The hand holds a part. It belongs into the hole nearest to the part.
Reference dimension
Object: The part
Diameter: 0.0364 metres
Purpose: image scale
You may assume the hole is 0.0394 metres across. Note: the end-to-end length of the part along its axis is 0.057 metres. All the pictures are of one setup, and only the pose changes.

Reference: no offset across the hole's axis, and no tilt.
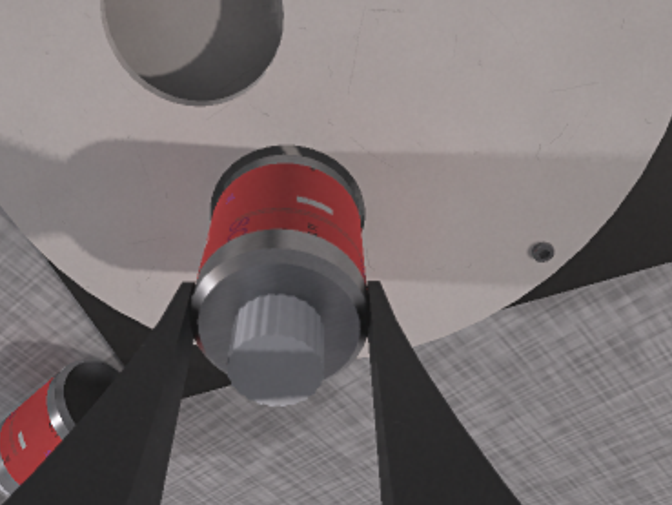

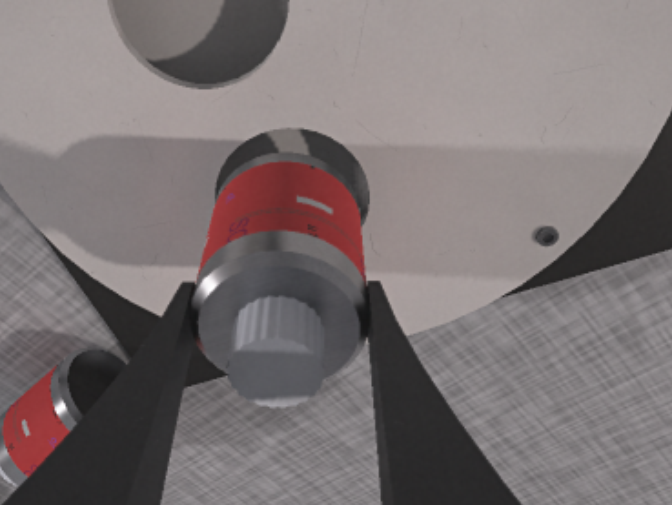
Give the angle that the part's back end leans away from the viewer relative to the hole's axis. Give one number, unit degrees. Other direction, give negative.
1
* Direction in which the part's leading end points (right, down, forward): [0.06, -0.60, 0.80]
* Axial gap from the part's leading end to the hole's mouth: 0.0028 m

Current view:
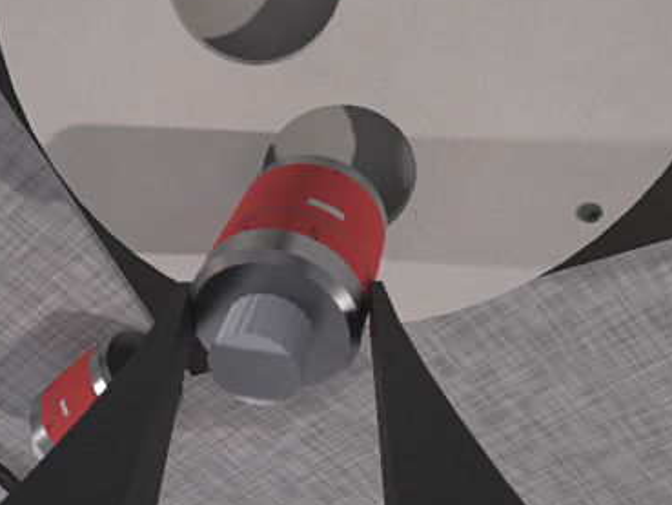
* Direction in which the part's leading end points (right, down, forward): [0.25, -0.58, 0.78]
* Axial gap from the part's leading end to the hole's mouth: 0.0093 m

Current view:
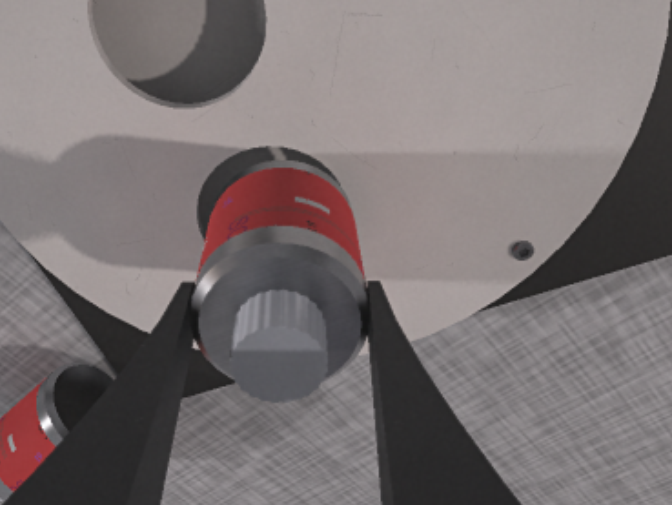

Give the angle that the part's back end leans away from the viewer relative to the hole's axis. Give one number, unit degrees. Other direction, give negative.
-2
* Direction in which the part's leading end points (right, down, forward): [0.03, -0.53, 0.85]
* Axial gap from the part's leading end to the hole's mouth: 0.0030 m

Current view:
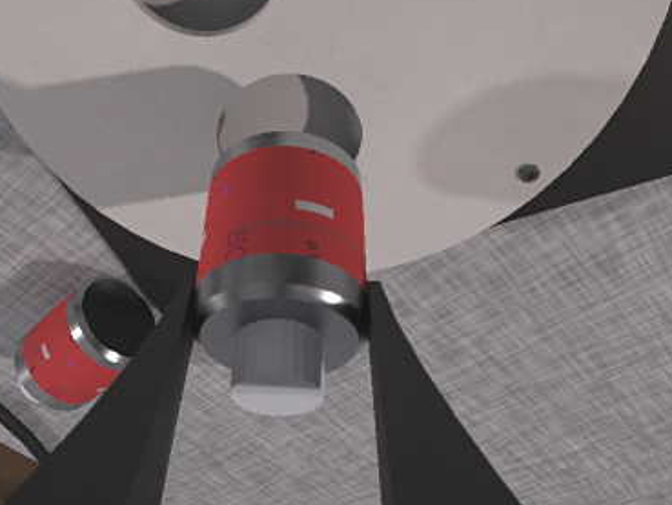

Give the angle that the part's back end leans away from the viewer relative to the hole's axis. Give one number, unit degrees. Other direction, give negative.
12
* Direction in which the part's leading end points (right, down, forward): [0.04, -0.81, 0.58]
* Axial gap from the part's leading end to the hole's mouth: 0.0228 m

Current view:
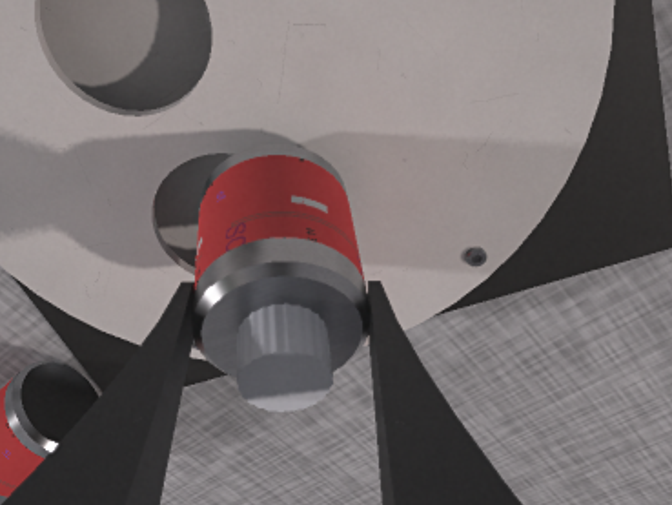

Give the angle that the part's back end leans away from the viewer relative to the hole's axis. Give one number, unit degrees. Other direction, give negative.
6
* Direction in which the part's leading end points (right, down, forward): [-0.03, -0.68, 0.73]
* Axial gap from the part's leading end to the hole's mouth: 0.0031 m
